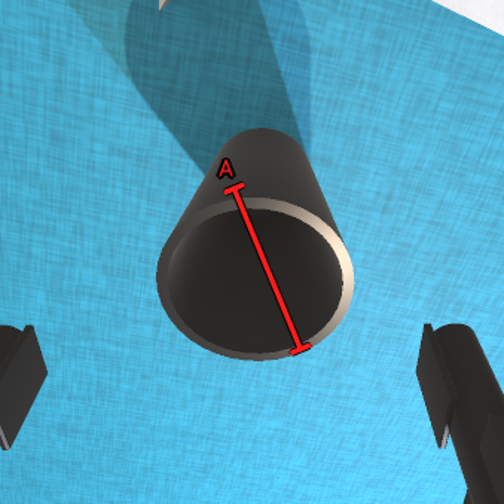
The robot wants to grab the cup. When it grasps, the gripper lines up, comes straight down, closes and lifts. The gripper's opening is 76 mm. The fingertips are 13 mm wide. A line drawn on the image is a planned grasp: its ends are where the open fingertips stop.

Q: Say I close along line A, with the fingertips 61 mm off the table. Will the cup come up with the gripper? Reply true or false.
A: false
